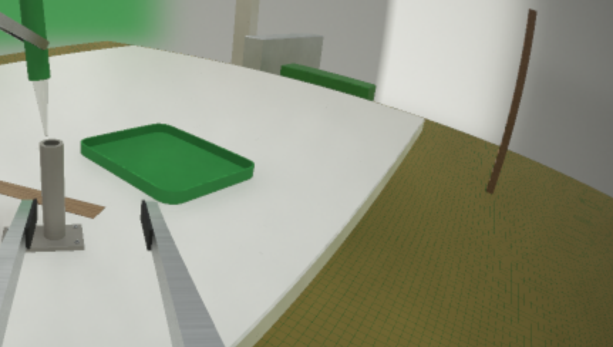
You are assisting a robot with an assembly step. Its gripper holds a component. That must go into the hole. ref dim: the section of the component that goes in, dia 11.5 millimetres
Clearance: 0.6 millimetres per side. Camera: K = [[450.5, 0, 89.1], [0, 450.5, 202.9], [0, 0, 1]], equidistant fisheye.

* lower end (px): x=46, y=136
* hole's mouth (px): x=51, y=142
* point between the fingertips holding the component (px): x=40, y=44
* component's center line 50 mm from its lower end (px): x=38, y=71
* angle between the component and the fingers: 56°
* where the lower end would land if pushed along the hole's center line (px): x=46, y=138
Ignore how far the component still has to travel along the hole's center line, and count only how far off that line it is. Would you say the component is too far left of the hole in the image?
Yes
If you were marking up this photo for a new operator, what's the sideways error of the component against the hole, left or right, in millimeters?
Left, 4 mm
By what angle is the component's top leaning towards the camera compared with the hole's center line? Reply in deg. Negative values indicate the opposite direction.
-6
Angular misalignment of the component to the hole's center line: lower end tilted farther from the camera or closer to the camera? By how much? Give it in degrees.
closer, 6°
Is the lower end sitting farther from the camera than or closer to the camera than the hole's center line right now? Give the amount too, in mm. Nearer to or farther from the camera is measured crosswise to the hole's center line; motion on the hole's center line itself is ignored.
Hard to tell from this view: probably between 1 mm farther and 14 mm farther. A closer look or another angle would help.
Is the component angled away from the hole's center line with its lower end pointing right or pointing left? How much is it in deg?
right, 5°
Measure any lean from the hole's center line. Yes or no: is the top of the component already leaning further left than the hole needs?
yes
